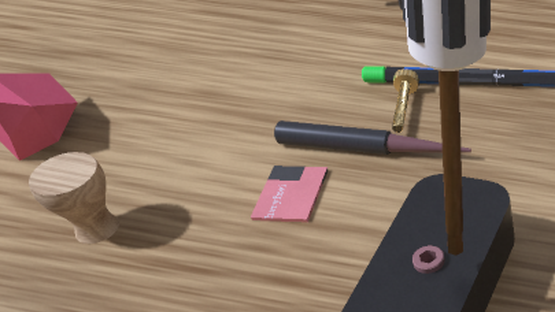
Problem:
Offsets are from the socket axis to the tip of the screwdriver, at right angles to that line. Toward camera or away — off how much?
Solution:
6 mm toward the camera.
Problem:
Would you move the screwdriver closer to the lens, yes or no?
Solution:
No
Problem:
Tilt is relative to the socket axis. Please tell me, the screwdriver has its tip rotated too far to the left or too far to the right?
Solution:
Too far to the left.
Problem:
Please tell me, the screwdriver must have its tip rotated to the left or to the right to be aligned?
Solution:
To the right.
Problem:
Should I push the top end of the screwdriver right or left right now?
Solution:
Left
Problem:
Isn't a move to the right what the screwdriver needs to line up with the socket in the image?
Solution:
No
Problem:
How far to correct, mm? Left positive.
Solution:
10 mm
